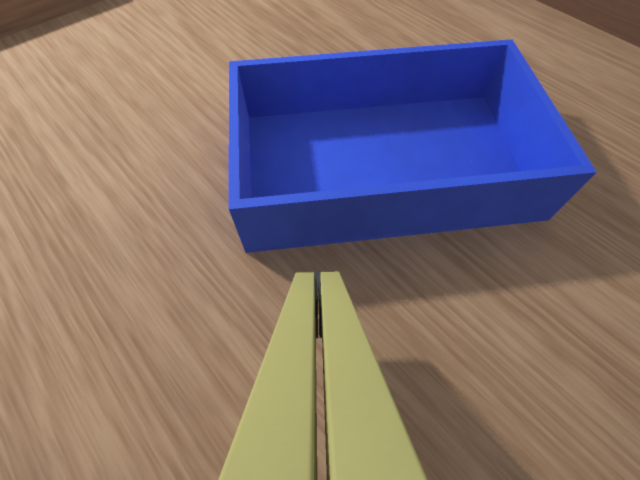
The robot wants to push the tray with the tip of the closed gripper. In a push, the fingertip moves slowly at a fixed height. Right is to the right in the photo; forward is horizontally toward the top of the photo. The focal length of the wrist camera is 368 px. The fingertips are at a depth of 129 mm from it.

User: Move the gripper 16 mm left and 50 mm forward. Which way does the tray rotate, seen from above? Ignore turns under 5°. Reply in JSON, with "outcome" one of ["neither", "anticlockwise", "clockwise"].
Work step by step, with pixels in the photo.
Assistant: The push goes from (317, 288) to (279, 175).
In the photo, it goes mostly up.
The center of mass is at (385, 147). Projected to the push's height, it's at (389, 128).
The push's line passes left of the center of mass.
Pushing up, left of the center of mass, turns it clockwise.
Answer: {"outcome": "clockwise"}
